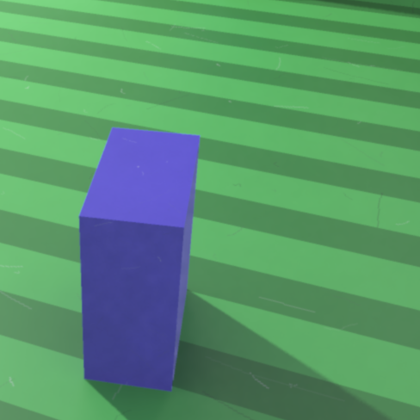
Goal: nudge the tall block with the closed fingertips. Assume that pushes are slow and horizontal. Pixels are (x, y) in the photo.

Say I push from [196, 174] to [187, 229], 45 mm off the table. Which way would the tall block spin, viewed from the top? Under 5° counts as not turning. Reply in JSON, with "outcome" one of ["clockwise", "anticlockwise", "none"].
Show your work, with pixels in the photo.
In the photo, it goes mostly down.
The center of mass is at [141, 258]. Projected to the push's height, it's at [142, 240].
The push's line passes right of the center of mass.
Pushing down, right of the center of mass, turns it clockwise.
Answer: {"outcome": "clockwise"}
